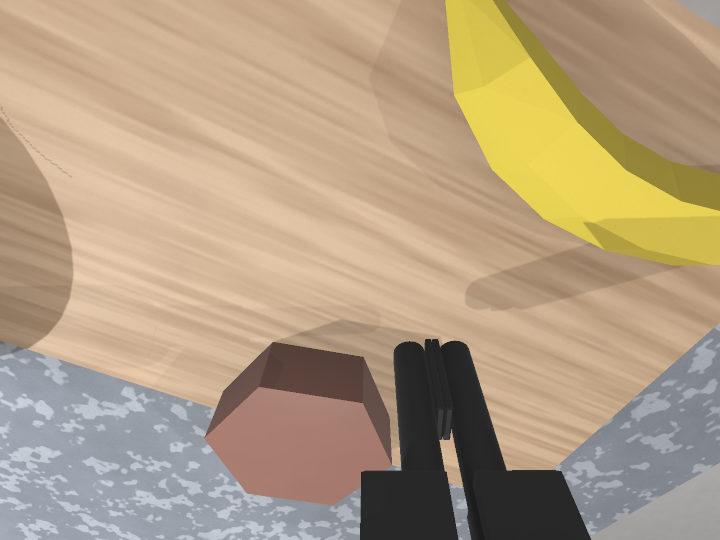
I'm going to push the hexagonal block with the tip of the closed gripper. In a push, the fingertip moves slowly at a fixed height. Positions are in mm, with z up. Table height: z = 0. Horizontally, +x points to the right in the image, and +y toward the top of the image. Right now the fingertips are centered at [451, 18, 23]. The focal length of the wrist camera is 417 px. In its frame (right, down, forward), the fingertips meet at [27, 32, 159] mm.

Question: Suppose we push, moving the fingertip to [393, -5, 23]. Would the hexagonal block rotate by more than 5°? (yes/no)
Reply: yes

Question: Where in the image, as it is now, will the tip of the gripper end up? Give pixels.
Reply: [283, 393]

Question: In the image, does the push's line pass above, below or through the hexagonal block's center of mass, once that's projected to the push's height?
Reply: Above it
